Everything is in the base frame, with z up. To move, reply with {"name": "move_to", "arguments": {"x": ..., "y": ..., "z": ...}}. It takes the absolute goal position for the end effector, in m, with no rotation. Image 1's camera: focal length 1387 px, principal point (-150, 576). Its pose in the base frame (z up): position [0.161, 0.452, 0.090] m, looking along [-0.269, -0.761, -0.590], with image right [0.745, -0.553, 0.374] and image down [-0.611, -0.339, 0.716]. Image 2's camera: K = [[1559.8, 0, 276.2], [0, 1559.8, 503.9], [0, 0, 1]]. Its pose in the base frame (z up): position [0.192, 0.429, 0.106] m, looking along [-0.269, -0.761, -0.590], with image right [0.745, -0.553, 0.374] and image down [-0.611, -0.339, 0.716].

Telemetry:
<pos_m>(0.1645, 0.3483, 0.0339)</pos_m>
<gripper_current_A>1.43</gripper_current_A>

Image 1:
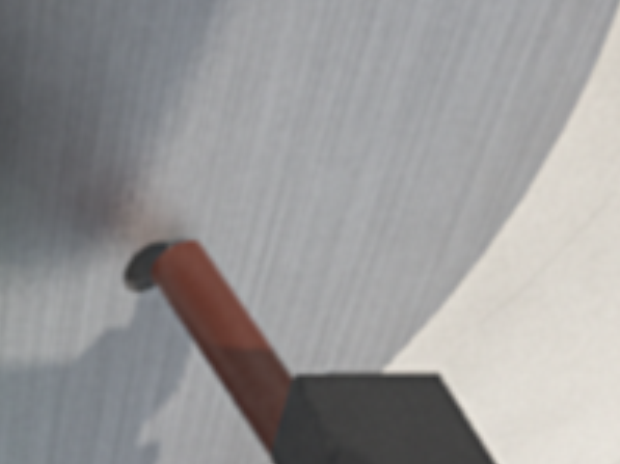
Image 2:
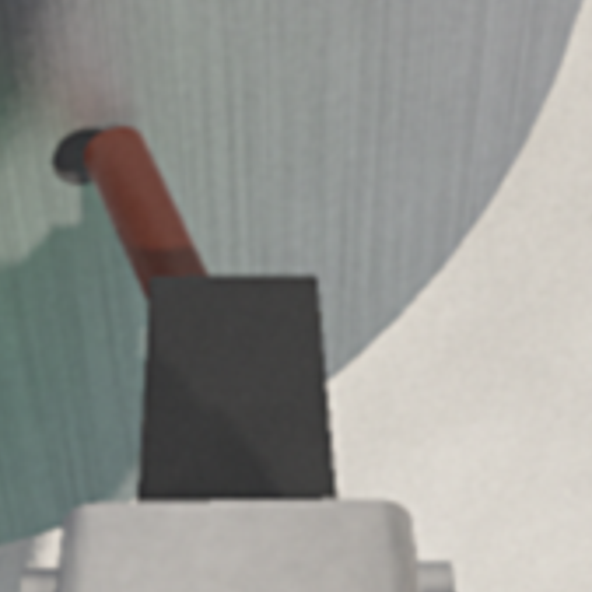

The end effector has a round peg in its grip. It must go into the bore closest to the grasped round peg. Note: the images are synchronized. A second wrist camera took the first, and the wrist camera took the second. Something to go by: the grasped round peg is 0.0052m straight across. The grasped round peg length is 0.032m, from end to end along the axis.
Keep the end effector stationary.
{"name": "move_to", "arguments": {"x": 0.1645, "y": 0.3483, "z": 0.0339}}

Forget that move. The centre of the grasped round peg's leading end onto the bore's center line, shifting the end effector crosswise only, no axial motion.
{"name": "move_to", "arguments": {"x": 0.1625, "y": 0.3494, "z": 0.0339}}
